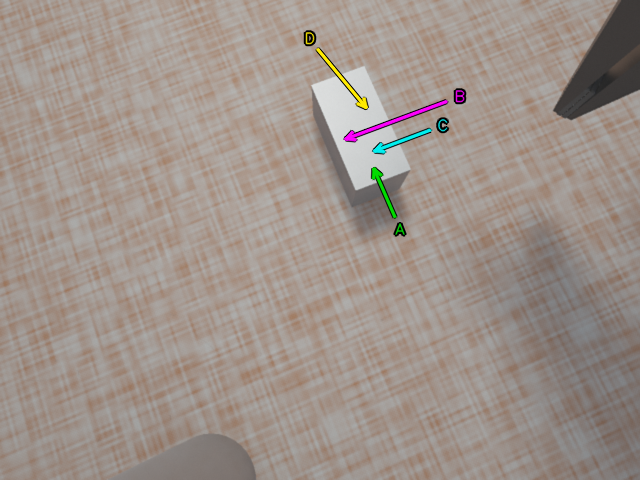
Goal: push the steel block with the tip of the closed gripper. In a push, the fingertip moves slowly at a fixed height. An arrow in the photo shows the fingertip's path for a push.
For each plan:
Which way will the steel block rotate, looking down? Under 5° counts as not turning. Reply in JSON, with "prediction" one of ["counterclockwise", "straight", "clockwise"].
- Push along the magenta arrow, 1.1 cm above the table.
{"prediction": "counterclockwise"}
